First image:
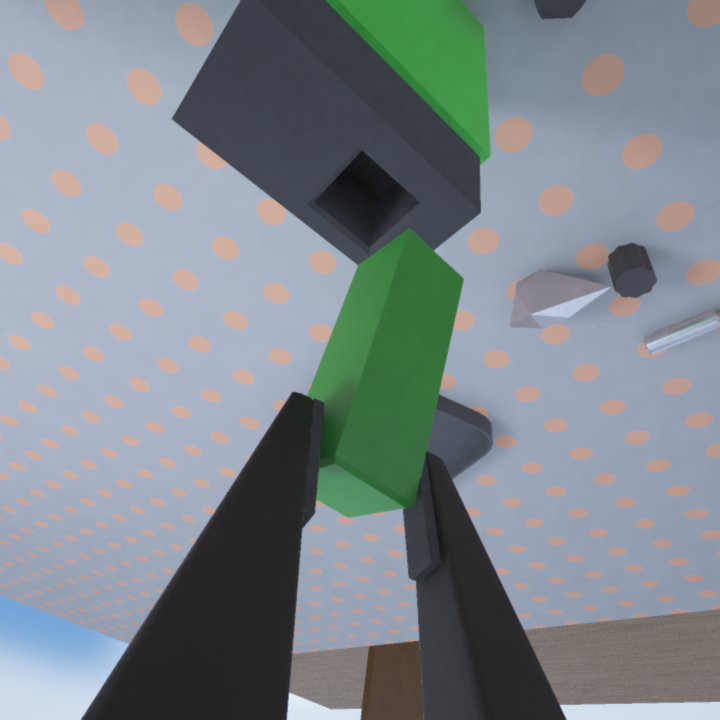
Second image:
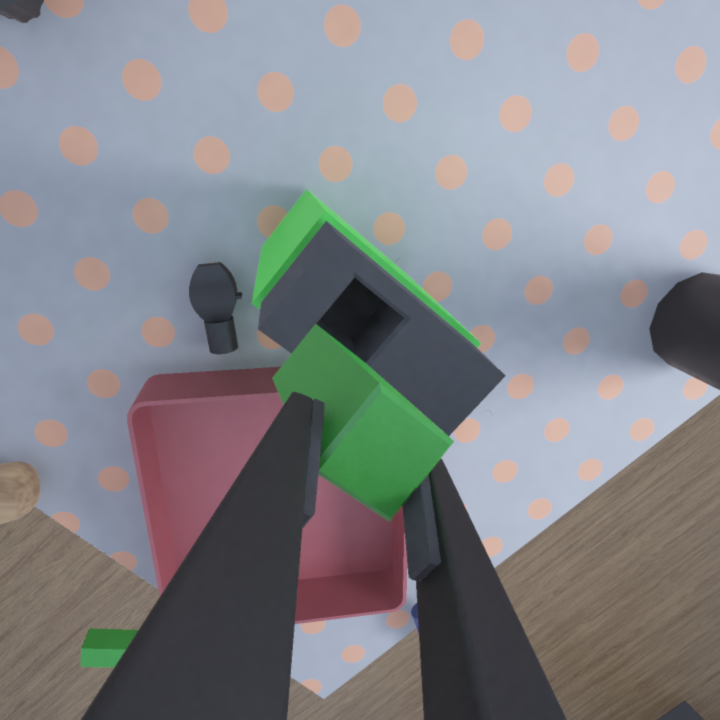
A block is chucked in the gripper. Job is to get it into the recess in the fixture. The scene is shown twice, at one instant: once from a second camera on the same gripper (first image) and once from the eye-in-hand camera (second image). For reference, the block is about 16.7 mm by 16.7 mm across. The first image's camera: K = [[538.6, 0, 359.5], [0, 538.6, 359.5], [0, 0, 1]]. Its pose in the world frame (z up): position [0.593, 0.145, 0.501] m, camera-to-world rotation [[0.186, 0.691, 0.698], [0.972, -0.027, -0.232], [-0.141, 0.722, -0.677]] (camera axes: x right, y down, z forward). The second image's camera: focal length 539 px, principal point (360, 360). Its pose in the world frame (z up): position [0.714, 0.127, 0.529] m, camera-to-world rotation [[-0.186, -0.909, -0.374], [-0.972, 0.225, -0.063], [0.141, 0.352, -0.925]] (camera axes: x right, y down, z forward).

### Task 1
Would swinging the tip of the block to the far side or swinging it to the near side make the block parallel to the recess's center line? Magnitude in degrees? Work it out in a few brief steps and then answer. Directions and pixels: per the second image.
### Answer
If it were straight, the block would be seen about 22° from end-on
It's seen about 18° from end-on
Its tail end leans 22 - 18 = 4° to the near side, so its tip points to the far side
So: Near side, 4°
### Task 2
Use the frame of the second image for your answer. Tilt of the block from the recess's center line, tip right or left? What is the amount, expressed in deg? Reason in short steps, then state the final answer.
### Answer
Tip at (319, 369)
50 mm back along its center line: (379, 447)
If it were straight, that would be at (341, 483)
The difference has a component of 47.0 px right
At about 6.2 px/mm, that's 47.0 / 6.2 = 7.6 mm
Its tail end leans asin(7.6 / 50) = 9° that way, so its tip points left
So: Left, 9°
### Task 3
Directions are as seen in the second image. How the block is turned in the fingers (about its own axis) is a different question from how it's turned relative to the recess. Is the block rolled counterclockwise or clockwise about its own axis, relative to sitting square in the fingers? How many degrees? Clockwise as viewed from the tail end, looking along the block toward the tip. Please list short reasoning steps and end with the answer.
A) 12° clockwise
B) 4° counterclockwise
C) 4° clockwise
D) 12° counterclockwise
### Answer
Across its tip, its midline runs from (300, 393) to (338, 346)
Square in the fingers, that would run from (305, 396) to (333, 343)
So it's rolled about 12° clockwise
So: A
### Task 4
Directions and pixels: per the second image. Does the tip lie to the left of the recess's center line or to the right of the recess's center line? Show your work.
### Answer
Tip at (319, 369), recess at (359, 324)
Gap along the axis ≈ 28.8 mm
Pushed straight in, it lands at (312, 334)
Its miss has a component of 47.0 px left
Scale that way ≈ 3.35 px/mm
Offset = 47.0 / 3.35 = 14.0 mm
So: Left
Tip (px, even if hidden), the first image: (410, 269)
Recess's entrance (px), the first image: (365, 204)
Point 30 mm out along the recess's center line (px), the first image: (347, 275)
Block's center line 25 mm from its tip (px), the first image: (383, 357)
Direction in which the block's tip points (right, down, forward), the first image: [0.26, -0.78, 0.57]
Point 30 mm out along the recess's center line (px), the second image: (375, 359)
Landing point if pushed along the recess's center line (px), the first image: (419, 200)
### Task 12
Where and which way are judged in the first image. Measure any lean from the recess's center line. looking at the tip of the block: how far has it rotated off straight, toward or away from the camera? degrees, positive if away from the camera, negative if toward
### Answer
-7°
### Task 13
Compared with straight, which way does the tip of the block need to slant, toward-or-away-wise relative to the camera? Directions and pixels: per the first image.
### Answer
Away from the camera
